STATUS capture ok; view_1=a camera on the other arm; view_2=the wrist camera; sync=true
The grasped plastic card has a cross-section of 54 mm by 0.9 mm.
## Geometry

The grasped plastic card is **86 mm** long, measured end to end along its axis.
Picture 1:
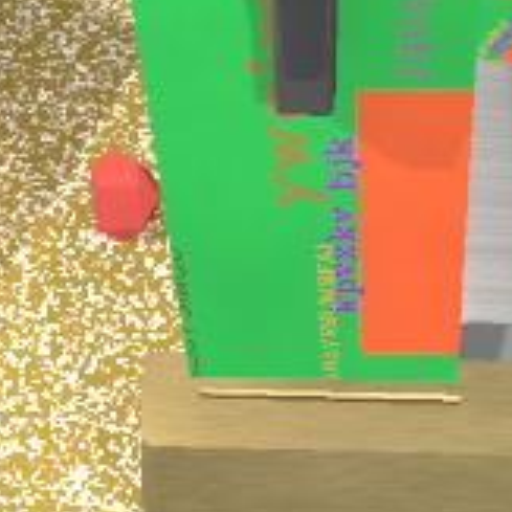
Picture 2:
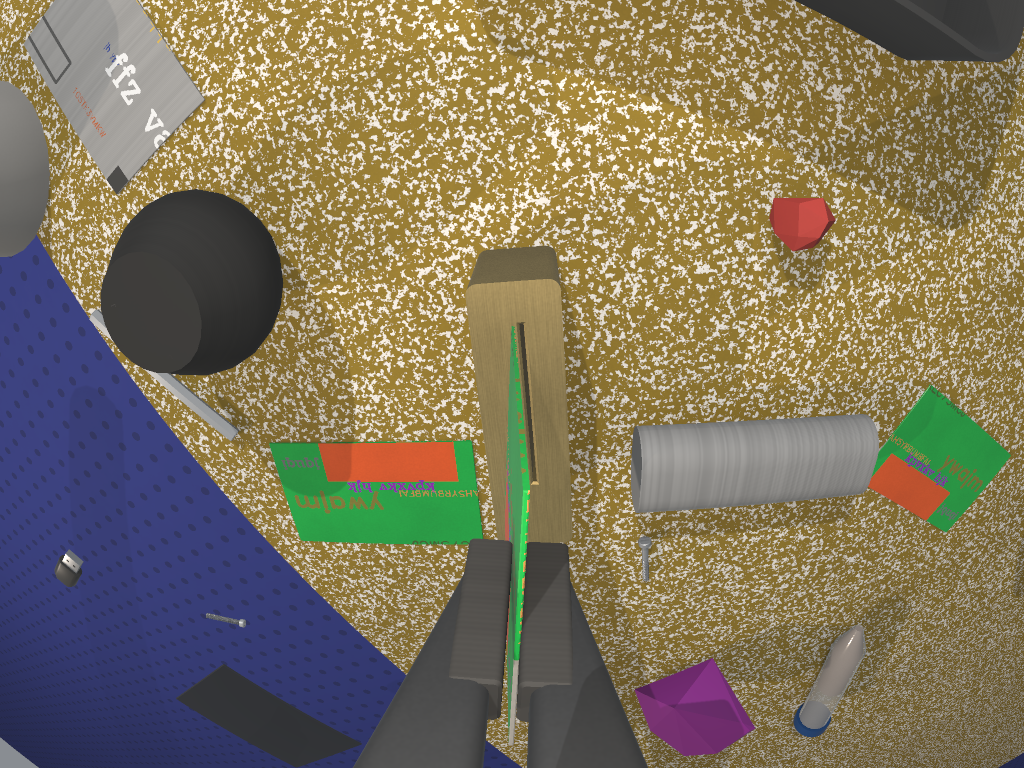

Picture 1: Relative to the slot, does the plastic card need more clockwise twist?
No.
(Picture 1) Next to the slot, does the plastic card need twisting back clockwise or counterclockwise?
counterclockwise
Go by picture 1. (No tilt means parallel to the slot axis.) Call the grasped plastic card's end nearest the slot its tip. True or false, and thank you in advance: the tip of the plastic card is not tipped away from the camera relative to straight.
True
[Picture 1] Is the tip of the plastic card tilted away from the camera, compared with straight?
No
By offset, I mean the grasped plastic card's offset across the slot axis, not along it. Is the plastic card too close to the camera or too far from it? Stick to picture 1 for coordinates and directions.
Too close
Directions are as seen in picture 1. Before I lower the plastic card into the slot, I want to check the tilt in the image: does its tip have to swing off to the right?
No
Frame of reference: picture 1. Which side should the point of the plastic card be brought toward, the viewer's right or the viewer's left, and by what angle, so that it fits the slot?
The viewer's left, 8°
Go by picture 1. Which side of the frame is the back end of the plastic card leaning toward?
Left
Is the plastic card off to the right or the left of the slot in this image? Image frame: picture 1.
The left
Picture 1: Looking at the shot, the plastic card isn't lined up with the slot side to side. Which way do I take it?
Right
